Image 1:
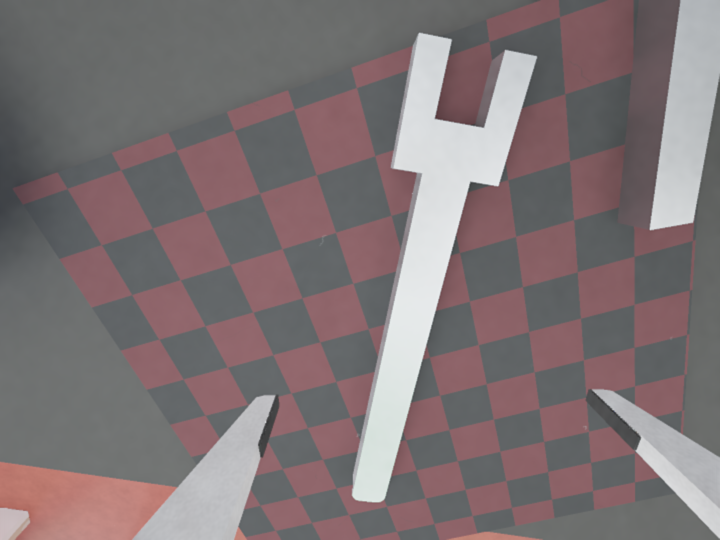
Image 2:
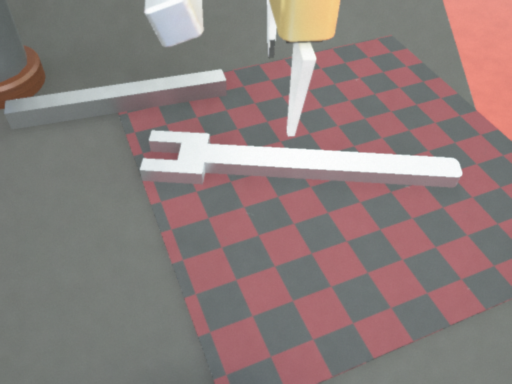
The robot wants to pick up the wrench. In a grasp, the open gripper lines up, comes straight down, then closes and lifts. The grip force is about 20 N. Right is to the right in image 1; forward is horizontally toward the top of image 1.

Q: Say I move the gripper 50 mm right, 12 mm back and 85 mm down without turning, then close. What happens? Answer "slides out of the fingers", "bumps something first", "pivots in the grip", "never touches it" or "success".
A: bumps something first

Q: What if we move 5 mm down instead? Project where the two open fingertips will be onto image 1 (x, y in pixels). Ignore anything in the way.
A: [283, 388] and [574, 382]

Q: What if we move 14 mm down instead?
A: [289, 368] and [556, 363]
